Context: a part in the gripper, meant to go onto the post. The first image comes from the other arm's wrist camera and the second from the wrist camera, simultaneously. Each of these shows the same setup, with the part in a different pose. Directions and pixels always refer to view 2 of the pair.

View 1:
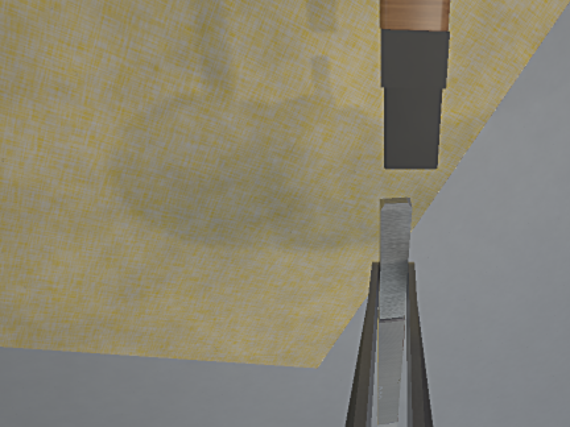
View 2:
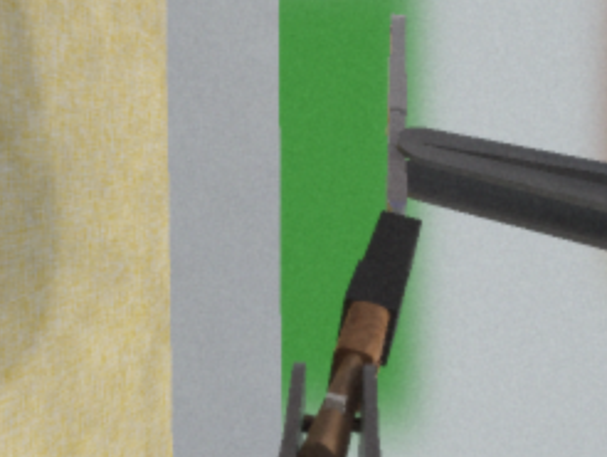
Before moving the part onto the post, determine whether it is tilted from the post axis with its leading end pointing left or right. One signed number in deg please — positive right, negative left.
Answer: 10
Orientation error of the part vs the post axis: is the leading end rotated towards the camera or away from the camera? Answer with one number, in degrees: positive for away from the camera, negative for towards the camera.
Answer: 1
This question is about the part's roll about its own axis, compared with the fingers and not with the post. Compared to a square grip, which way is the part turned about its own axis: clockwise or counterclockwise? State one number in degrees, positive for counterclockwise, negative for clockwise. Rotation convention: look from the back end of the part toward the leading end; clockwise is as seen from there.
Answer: -5
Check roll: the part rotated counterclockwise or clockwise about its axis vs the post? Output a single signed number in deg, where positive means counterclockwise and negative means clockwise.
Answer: -5
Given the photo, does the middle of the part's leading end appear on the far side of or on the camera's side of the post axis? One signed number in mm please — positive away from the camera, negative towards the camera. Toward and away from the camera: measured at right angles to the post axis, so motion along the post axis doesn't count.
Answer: -4
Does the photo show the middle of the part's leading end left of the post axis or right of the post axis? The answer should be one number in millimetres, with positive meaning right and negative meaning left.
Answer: 0
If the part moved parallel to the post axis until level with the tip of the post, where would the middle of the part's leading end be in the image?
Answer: (397, 207)
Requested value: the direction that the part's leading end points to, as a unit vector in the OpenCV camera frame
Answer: [0.18, -0.51, 0.84]

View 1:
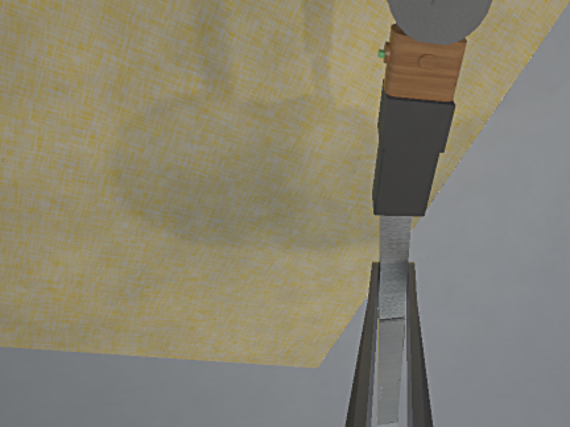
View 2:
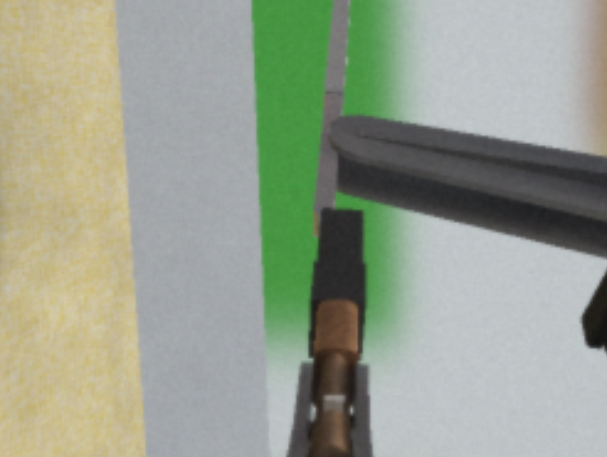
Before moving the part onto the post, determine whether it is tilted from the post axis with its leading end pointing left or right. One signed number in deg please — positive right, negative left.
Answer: 0
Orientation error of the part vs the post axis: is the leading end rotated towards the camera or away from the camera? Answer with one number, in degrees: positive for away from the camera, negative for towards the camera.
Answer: 6
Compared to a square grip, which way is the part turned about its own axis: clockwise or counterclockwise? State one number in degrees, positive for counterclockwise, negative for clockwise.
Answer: 0
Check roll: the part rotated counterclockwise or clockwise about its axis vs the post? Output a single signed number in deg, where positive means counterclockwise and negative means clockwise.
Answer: 0
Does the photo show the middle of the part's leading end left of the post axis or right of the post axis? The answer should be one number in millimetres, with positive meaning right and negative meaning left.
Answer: 5
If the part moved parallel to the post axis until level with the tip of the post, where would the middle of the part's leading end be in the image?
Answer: (341, 227)
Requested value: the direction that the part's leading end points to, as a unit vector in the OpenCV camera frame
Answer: [-0.05, -0.53, 0.84]

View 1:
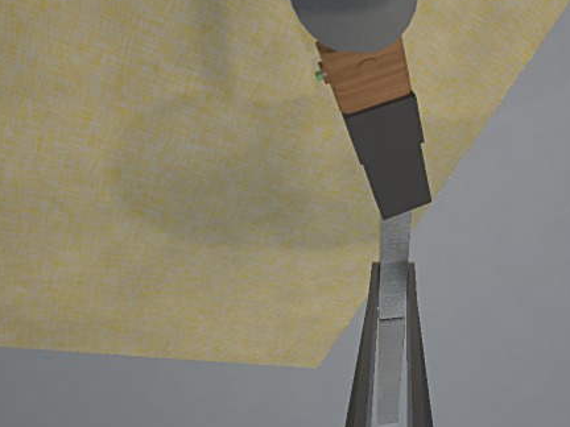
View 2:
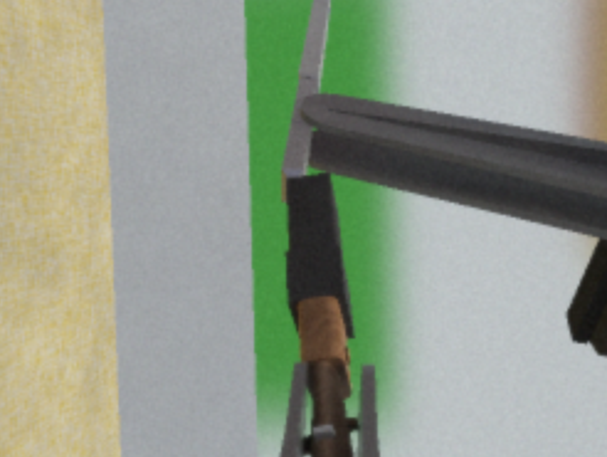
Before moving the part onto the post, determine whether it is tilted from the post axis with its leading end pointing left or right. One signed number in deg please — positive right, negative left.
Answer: -8
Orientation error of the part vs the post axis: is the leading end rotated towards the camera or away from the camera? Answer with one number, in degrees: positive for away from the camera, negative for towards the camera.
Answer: -13
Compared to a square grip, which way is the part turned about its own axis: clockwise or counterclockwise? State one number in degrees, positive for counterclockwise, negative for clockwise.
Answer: 10
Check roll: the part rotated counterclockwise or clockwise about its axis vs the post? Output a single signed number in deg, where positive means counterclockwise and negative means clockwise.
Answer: 10
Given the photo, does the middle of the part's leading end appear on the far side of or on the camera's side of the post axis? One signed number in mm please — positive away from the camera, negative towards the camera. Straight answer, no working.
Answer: -2
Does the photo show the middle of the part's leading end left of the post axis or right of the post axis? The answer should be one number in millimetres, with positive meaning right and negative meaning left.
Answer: 6
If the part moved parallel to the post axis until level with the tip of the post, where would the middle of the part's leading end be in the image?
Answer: (313, 185)
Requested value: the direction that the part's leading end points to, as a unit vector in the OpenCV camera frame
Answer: [-0.14, -0.72, 0.68]

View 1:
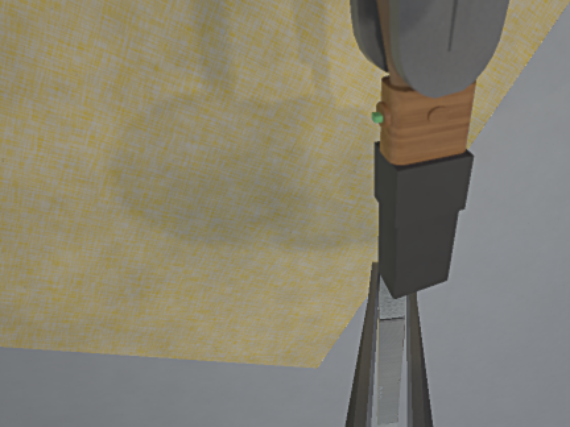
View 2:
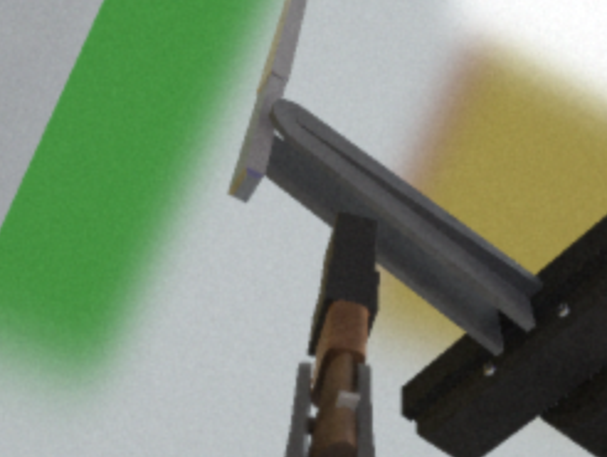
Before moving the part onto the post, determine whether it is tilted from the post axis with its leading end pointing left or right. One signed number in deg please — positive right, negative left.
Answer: 2
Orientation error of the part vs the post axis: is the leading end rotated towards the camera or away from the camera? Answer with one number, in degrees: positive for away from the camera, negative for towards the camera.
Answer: 2
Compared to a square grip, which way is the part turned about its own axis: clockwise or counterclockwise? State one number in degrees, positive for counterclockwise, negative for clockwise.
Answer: -12
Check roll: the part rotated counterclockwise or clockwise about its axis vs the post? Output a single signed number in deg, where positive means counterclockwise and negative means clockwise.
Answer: 17
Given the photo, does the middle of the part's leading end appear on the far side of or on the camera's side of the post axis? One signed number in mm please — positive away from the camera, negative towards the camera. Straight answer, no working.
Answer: 11
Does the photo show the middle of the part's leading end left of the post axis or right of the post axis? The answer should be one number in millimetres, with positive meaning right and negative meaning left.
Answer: 29
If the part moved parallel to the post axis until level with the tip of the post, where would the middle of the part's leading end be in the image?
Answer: (351, 237)
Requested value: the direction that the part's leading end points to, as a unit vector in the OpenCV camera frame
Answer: [-0.01, -0.50, 0.86]

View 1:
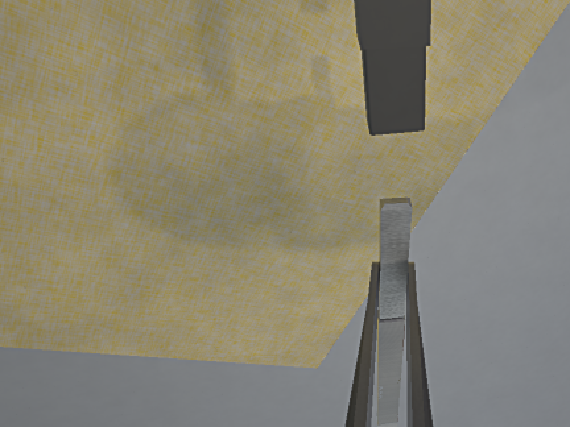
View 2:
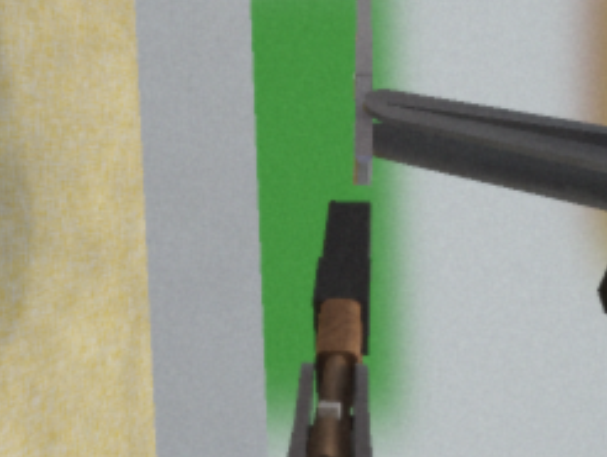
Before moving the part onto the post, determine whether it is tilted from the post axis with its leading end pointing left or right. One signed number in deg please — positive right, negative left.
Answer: 2
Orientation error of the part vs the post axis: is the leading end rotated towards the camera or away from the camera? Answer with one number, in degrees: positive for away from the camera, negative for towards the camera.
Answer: -3
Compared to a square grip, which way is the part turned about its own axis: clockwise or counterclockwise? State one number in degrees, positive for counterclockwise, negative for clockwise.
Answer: 3
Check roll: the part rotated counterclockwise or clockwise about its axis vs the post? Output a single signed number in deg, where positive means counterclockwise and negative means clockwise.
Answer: 2
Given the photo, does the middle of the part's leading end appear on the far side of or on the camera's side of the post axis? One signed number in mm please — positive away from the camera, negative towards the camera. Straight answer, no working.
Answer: 1
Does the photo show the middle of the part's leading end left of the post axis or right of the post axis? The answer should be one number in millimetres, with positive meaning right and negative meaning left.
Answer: -3
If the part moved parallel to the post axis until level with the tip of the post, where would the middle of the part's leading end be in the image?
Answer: (351, 174)
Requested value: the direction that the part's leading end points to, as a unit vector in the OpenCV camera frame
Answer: [-0.01, -0.58, 0.82]
